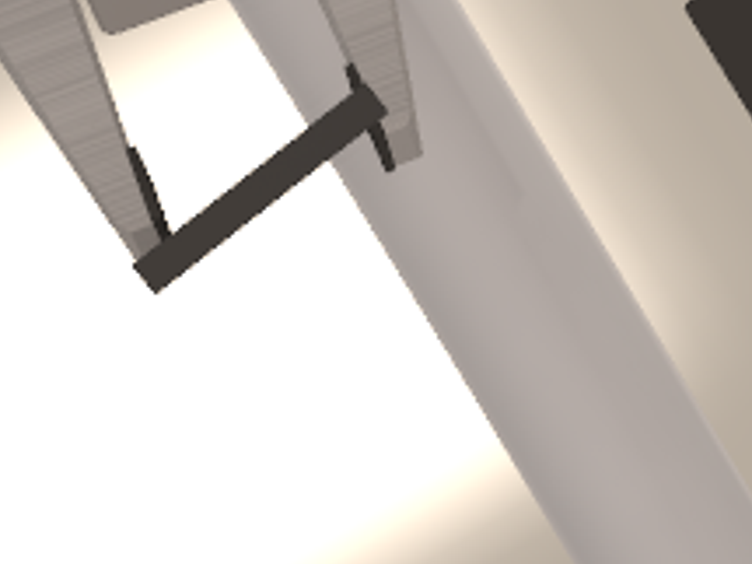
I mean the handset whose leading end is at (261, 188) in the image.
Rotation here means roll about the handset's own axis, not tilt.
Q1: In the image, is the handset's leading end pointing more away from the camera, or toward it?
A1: Toward

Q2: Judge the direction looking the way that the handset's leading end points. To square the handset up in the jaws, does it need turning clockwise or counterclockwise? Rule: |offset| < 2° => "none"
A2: Counterclockwise

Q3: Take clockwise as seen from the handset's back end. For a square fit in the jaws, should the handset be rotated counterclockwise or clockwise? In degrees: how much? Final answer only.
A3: Counterclockwise, 16.9°

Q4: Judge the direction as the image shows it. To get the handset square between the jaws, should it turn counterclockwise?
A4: No
